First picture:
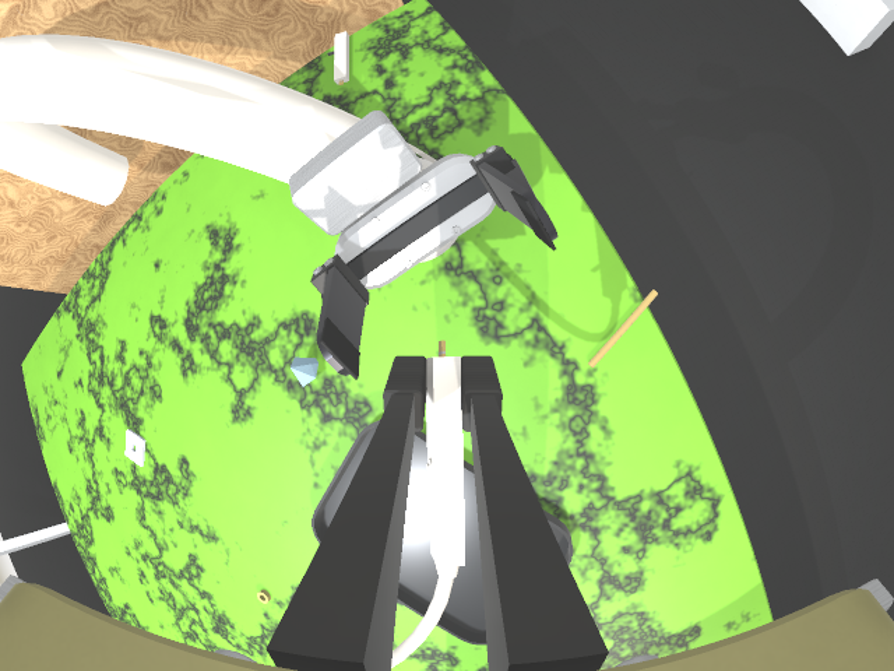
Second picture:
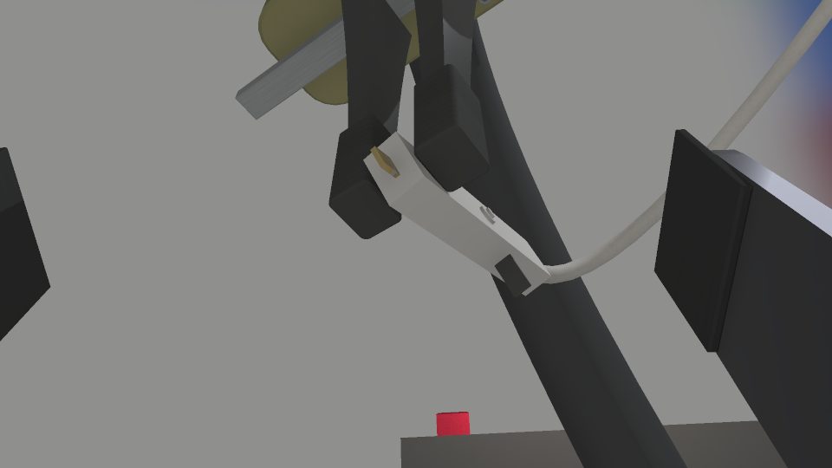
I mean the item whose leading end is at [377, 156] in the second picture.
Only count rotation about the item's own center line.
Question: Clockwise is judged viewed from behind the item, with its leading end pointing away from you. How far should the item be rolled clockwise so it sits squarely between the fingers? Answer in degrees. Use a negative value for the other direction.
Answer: -13
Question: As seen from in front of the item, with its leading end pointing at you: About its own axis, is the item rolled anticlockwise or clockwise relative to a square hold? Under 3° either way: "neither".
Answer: anticlockwise
